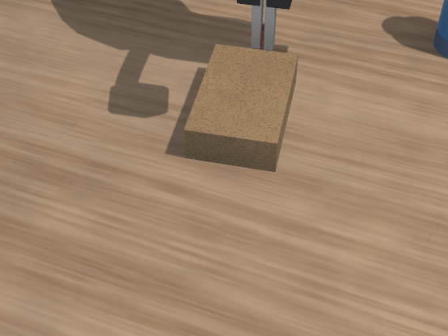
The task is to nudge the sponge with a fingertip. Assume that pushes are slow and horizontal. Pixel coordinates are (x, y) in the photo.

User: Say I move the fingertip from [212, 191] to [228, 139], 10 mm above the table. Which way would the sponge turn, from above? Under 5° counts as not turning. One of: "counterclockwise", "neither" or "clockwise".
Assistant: neither
